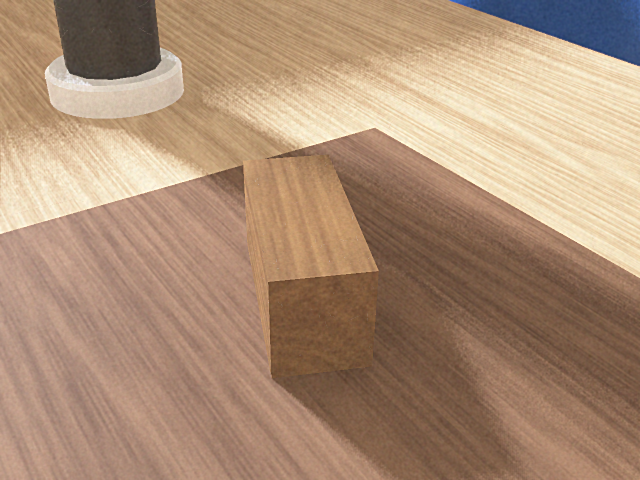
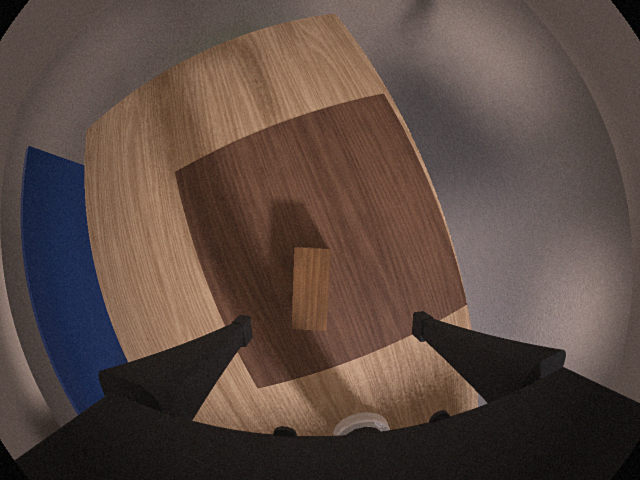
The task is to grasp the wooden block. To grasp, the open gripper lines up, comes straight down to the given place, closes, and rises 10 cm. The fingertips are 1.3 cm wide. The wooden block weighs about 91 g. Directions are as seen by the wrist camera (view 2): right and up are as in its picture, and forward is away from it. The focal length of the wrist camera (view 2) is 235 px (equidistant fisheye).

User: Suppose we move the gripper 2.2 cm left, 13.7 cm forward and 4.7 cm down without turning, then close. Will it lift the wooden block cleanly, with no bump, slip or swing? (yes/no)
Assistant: yes

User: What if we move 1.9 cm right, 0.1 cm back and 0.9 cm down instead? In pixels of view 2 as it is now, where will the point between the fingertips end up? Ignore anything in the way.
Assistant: [364, 341]

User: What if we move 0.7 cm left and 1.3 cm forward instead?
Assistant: [321, 321]
